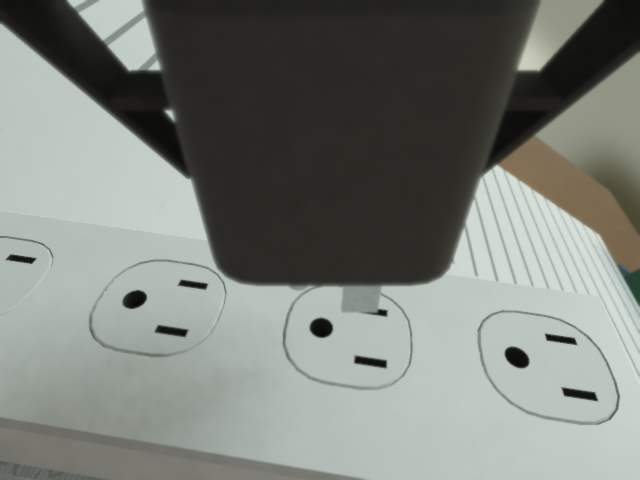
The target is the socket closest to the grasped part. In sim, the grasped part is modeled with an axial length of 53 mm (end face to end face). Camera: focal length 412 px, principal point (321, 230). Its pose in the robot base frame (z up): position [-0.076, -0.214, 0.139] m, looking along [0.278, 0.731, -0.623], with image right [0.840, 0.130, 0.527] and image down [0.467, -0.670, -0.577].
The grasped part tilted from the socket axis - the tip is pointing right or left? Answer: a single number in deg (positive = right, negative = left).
+3.6

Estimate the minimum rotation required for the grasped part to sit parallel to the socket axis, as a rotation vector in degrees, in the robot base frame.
[-2, 4, -1]

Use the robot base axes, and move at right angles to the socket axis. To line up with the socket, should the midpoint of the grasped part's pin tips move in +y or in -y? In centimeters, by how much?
+y, 0.04 cm

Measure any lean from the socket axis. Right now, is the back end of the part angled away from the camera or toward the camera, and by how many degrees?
Toward the camera, 2.1 degrees

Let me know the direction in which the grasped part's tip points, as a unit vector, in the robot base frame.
[0.53, 0.03, -0.85]

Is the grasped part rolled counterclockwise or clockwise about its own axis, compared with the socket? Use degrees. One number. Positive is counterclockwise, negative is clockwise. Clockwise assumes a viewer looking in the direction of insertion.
+7.6

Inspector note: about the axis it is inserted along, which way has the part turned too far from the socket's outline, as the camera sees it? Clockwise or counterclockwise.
counterclockwise
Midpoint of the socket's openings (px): (348, 331)
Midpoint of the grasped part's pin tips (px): (329, 282)
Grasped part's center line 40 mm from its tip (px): (334, 77)
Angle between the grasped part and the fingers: 0.0°
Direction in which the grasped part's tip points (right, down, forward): [0.00, 0.71, 0.70]
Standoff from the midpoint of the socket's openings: 1.60 cm
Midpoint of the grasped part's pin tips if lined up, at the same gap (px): (357, 284)
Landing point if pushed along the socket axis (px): (323, 329)
